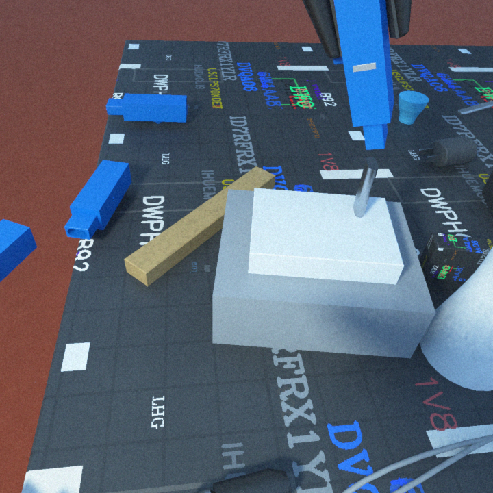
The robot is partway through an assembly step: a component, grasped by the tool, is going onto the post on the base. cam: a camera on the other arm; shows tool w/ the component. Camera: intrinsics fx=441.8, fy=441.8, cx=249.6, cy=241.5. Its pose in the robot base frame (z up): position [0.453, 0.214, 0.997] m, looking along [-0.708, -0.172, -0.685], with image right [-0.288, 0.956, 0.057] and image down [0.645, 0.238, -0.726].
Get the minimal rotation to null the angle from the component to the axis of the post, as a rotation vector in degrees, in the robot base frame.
[-19, -5, 0]
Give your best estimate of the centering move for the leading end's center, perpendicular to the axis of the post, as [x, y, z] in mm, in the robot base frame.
[2.2, 0.8, 0.0]
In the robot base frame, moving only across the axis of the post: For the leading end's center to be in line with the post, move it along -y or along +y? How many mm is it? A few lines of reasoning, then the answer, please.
Move right ≈ 0.9 mm, along [0.05, 1.00, 0.00]
Move to the far side ≈ -2.2 mm, along [-1.00, 0.05, 0.00]
y: 0.9 × 1.0 + -2.2 × 0.05 = 0.8 mm
Answer: 0.8 mm +y
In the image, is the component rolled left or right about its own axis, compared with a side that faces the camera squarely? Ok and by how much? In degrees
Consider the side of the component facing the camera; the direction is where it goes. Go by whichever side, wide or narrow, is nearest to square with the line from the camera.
10° left
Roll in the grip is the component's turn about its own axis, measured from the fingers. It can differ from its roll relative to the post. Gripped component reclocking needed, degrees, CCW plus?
+23°
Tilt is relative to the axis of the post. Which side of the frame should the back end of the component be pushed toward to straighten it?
Right
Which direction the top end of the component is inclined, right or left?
It is inclined to the left.
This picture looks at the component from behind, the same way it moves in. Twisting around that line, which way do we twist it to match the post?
Counterclockwise.
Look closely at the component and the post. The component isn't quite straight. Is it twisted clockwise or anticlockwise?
clockwise
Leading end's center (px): (376, 140)
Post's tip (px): (372, 163)
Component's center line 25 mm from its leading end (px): (372, 98)
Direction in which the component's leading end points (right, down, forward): [0.28, 0.71, 0.64]
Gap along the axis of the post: 13.0 mm
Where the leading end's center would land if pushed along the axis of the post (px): (371, 160)
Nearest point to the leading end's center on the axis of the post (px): (378, 142)
